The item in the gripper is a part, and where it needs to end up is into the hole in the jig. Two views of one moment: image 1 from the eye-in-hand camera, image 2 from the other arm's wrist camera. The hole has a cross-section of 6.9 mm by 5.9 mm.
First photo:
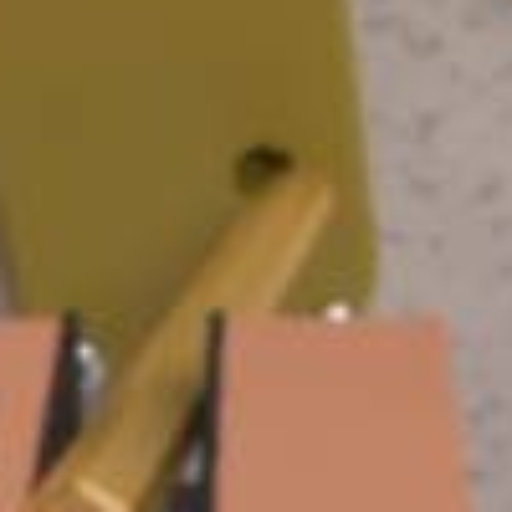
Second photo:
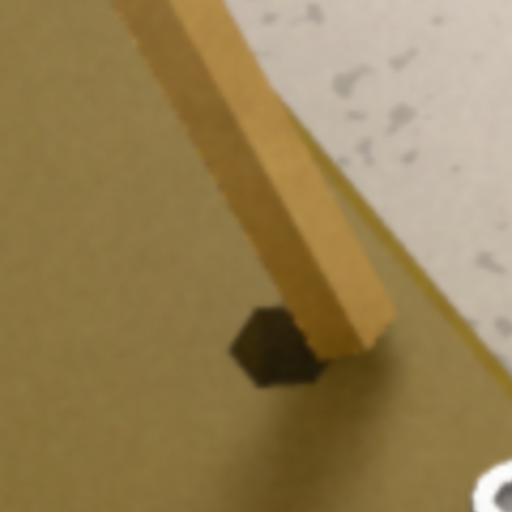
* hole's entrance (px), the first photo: (263, 173)
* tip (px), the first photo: (303, 191)
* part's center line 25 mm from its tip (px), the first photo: (257, 261)
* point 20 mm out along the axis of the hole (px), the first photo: (268, 297)
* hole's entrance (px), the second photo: (285, 345)
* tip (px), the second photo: (353, 328)
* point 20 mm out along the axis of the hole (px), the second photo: (245, 132)
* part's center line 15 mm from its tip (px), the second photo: (247, 142)
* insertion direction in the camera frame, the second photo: [0.00, 0.59, 0.81]
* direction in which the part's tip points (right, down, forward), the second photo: [0.32, 0.70, 0.64]
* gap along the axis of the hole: 1 mm
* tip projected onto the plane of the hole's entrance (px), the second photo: (354, 338)
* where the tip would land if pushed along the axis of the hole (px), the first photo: (302, 186)
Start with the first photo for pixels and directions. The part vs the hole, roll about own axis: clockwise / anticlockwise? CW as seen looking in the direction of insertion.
clockwise
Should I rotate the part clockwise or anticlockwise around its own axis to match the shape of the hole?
anticlockwise
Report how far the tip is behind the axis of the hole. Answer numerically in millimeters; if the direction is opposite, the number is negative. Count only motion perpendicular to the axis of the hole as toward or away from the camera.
2
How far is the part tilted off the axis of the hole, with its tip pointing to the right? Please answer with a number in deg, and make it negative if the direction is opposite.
10
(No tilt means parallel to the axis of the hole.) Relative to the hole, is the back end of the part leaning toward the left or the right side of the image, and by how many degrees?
Toward the left side, 10 degrees
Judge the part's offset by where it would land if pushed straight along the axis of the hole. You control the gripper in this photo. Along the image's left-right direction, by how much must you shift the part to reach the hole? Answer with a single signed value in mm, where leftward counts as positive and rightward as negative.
+4 mm
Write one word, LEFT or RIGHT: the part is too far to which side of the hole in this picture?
RIGHT
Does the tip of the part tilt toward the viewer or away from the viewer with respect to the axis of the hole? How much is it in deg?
20 deg away
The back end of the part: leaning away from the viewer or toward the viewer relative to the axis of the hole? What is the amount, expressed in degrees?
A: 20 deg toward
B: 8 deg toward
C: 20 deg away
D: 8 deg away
A
